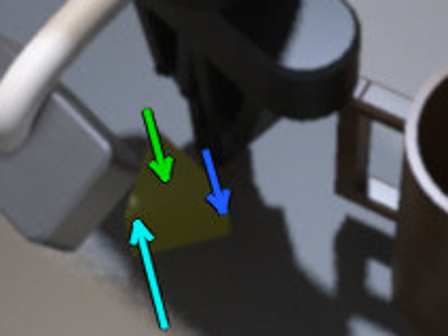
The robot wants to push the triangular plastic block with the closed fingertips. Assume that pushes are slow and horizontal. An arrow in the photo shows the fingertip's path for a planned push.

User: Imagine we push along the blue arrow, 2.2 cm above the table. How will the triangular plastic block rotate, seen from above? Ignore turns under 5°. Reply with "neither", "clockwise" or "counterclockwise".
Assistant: clockwise
